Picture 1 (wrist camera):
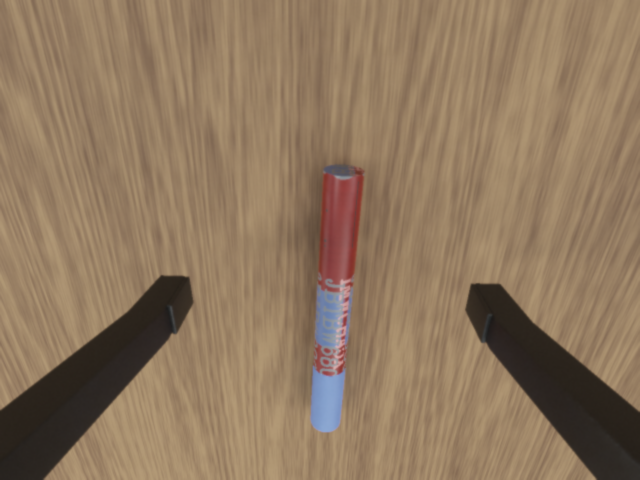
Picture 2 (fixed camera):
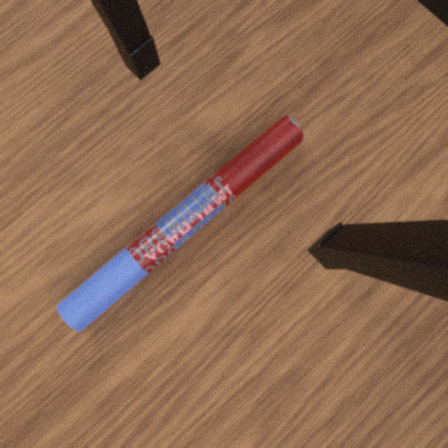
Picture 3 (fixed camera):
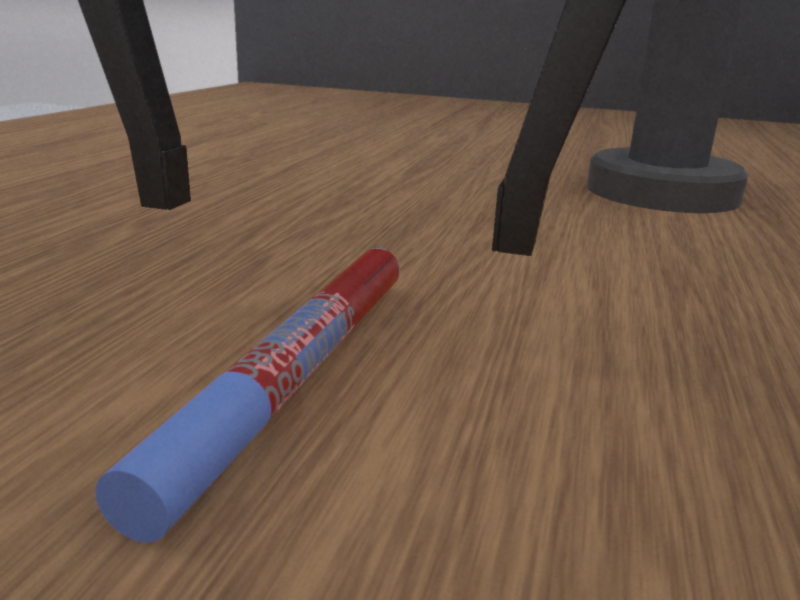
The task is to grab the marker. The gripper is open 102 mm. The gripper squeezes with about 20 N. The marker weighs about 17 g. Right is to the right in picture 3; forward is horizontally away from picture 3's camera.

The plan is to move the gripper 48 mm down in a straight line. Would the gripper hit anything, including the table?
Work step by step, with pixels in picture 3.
Path of the gripper's tip: (328, 224) to (328, 362)
Height above the table: 35 mm to -13 mm
After 36 mm, a finger hits the table at (490, 347).
Answer: Yes
